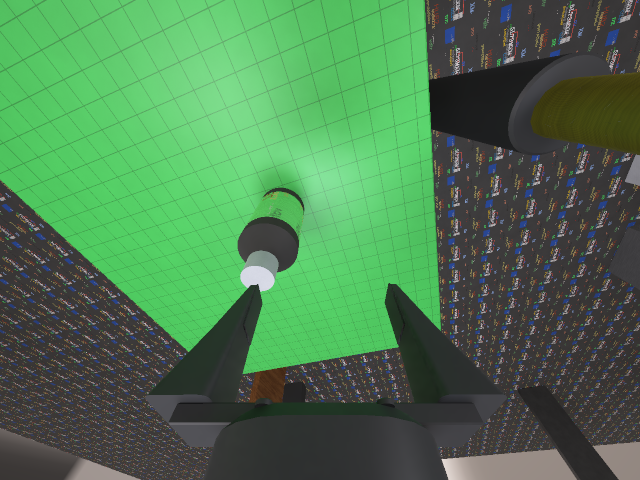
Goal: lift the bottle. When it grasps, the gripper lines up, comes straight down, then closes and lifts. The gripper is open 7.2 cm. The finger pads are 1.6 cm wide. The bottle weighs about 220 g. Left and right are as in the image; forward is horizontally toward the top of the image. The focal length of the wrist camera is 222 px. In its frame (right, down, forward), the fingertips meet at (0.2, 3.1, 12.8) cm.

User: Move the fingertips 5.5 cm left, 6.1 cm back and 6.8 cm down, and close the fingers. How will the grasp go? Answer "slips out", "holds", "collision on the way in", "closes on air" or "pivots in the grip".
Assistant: closes on air

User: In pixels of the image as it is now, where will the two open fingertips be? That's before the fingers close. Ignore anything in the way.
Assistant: (229, 287) and (302, 286)

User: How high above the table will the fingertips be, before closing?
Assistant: 12.0 cm

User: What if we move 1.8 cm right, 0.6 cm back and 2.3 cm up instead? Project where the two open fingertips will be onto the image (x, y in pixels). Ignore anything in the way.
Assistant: (287, 336) and (431, 335)

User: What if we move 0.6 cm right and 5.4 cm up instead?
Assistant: (243, 401) and (439, 401)

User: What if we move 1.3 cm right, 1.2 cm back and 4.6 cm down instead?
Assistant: (292, 261) and (385, 260)

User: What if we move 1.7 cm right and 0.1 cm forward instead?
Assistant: (290, 293) and (416, 292)
